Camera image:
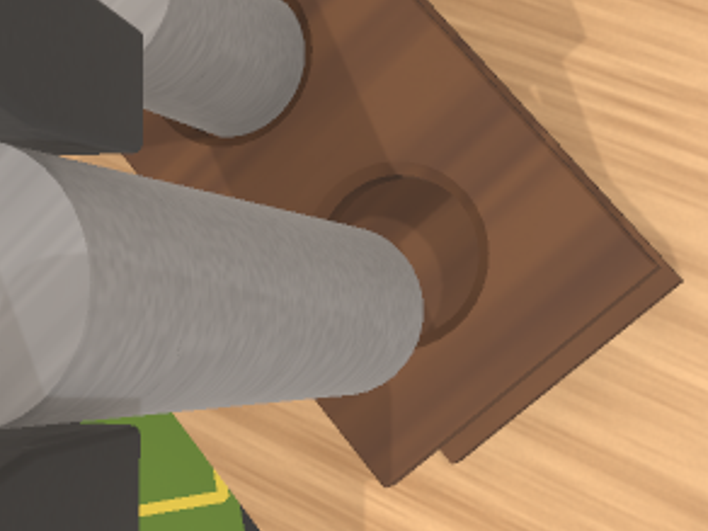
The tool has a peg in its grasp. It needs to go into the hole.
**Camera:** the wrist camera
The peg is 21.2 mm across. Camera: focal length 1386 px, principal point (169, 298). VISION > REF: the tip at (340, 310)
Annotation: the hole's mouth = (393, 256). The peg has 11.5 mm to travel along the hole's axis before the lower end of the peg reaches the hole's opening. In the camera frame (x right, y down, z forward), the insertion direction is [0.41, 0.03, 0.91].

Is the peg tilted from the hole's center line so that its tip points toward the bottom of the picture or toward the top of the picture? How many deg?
0°
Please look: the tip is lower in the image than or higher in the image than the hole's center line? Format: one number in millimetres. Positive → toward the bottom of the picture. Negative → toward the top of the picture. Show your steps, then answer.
Tip at (340, 310), hole at (393, 256)
Gap along the axis ≈ 11.5 mm
Pushed straight in, it lands at (366, 312)
Its miss has a component of 59.7 px toward the bottom of the picture
Scale that way ≈ 7.56 px/mm
Offset = 59.7 / 7.56 = 7.9 mm
So: 7.9
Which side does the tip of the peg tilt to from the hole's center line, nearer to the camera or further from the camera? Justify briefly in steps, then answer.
If it were straight, the peg would be seen about 17° from end-on
It's seen about 19° from end-on
Its tail end leans 19 - 17 = 2° further from the camera, so its tip points nearer to the camera
So: nearer
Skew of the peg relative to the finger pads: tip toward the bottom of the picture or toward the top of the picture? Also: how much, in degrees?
2° down
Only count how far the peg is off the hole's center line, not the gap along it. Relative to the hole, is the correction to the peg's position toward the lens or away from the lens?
Toward the lens
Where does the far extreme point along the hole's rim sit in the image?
(315, 245)
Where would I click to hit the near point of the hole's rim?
(475, 267)
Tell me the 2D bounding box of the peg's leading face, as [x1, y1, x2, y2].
[262, 226, 423, 395]
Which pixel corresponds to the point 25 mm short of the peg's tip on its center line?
(264, 305)
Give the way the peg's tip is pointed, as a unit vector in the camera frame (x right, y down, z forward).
[0.44, 0.03, 0.90]
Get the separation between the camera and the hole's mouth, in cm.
18.5 cm
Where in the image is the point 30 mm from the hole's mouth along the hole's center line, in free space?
(323, 240)
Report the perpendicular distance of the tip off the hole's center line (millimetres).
8.3
